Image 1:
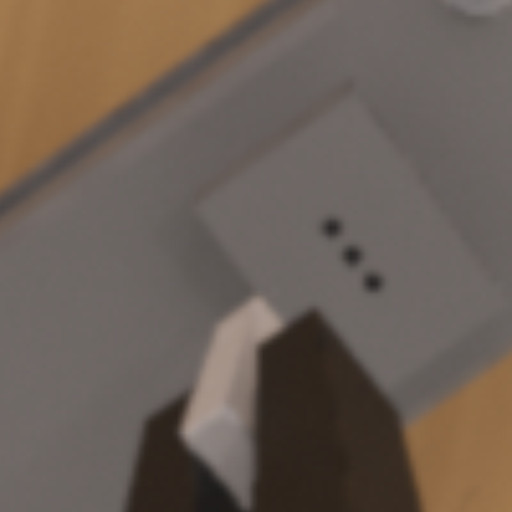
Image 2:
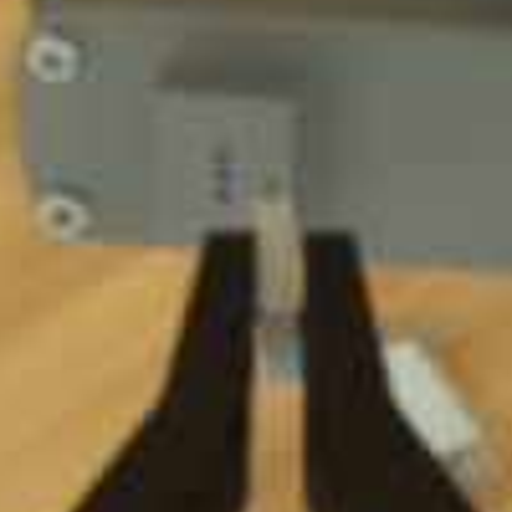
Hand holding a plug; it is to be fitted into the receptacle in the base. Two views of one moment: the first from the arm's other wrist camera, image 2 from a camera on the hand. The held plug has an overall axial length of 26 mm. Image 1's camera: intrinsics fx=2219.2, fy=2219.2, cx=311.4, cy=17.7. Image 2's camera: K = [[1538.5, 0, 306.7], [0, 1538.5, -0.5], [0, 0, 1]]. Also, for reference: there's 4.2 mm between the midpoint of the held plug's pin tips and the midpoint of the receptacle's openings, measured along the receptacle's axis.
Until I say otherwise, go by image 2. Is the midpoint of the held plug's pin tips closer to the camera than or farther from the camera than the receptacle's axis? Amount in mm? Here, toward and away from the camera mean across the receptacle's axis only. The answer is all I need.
closer, 1.5 mm
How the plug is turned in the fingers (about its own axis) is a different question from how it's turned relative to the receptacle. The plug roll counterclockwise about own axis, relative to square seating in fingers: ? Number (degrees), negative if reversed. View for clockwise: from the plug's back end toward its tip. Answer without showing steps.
3
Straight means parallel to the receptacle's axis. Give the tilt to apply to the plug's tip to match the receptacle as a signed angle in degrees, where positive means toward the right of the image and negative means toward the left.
+9°
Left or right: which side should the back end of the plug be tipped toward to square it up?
Left
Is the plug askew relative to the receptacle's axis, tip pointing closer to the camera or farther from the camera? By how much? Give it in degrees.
farther, 4°
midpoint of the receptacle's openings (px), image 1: (352, 256)
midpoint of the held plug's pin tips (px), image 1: (289, 317)
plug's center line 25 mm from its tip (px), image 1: (248, 468)
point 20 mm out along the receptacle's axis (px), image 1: (364, 323)
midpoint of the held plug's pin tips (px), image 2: (272, 200)
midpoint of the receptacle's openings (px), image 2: (223, 176)
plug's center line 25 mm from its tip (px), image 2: (281, 346)
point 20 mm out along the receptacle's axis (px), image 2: (189, 288)
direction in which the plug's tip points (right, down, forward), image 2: [-0.05, -0.39, 0.92]
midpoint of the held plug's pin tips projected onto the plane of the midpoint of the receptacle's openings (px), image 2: (277, 179)
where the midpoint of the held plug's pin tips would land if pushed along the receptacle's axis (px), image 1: (288, 303)
